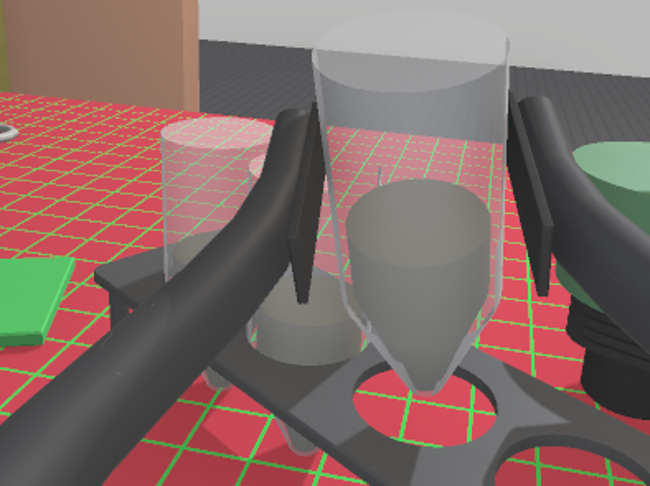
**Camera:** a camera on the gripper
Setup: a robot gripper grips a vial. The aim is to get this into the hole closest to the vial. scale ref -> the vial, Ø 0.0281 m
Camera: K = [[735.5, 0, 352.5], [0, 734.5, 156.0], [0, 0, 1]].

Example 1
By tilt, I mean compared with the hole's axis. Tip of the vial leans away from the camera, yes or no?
Yes
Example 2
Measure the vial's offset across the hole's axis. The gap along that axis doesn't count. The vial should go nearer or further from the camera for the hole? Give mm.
Further, 1.2 mm.
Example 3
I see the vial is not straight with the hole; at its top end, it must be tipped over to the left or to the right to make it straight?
It must be tipped to the right.
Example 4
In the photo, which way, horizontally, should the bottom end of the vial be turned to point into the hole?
Left
